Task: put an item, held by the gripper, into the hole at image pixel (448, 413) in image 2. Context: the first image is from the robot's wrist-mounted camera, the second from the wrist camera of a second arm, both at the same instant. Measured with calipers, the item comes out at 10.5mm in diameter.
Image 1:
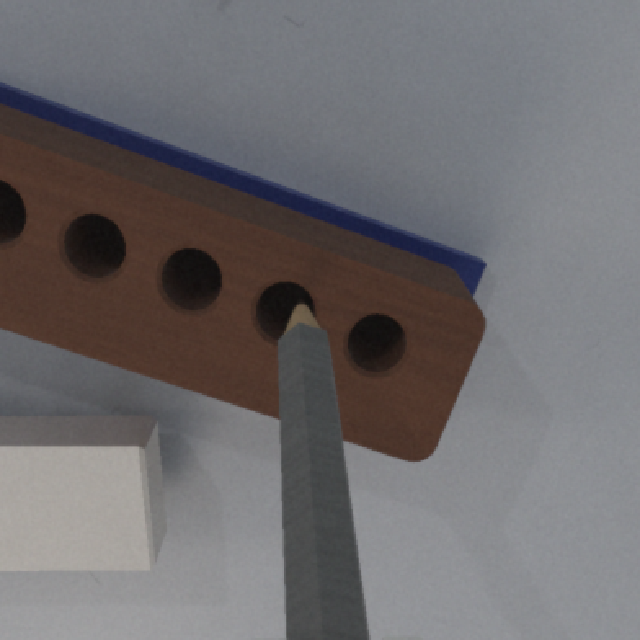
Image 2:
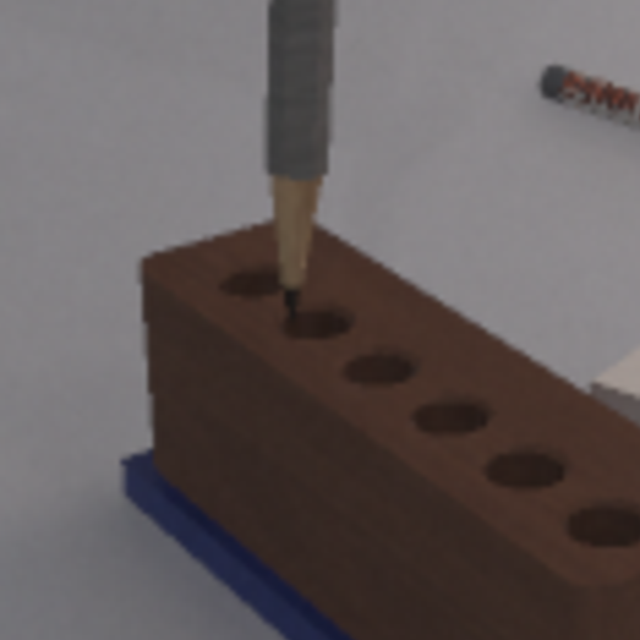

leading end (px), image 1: x=300, y=300
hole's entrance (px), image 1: x=94, y=246
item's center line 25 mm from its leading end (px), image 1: x=304, y=351
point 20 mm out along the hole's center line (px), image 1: x=71, y=265
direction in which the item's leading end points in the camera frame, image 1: [-0.06, -0.59, 0.81]
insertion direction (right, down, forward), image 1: [-0.01, -0.46, 0.89]
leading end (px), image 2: x=290, y=320
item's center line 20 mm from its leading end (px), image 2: x=295, y=197
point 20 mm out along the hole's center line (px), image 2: x=453, y=291
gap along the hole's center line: 0 mm
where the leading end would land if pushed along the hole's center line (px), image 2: x=290, y=321
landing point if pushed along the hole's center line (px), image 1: x=300, y=300

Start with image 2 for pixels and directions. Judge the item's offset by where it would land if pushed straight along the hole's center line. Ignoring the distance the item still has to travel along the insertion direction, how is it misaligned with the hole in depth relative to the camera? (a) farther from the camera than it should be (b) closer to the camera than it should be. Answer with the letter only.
a

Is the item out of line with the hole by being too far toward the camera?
No

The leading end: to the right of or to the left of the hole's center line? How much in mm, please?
26 mm left

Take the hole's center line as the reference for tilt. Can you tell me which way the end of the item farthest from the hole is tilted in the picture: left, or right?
Right

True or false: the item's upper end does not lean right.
false

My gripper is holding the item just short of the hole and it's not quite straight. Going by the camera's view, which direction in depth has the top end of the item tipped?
Away from the camera

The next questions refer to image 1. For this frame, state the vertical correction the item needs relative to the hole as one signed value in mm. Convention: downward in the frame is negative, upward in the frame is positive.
+11 mm

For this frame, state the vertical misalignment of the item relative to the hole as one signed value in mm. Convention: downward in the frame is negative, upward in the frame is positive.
-11 mm
